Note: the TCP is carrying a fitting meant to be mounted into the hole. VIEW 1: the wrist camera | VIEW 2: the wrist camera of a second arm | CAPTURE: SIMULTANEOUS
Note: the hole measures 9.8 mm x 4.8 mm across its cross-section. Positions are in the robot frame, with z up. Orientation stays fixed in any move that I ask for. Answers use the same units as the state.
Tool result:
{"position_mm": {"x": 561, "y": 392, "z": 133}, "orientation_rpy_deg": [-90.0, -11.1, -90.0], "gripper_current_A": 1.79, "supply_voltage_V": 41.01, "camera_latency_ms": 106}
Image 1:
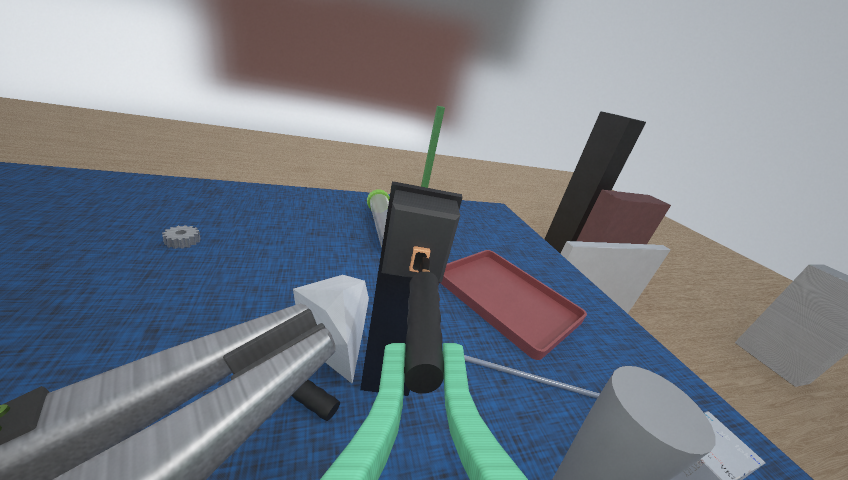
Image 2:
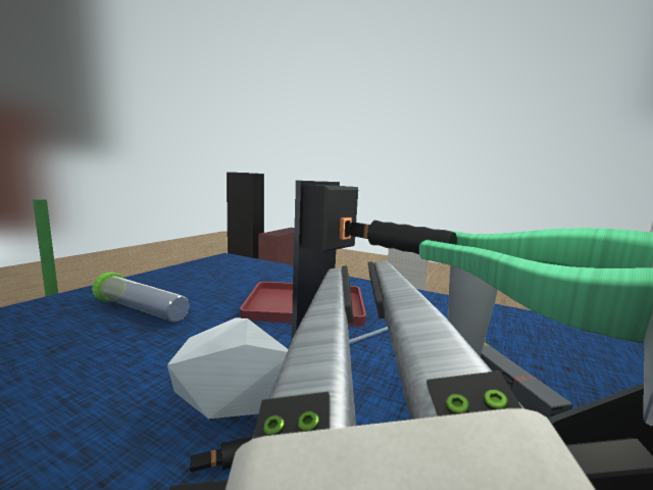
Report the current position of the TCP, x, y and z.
{"x": 561, "y": 392, "z": 133}
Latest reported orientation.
[-90.0, -11.1, -90.0]
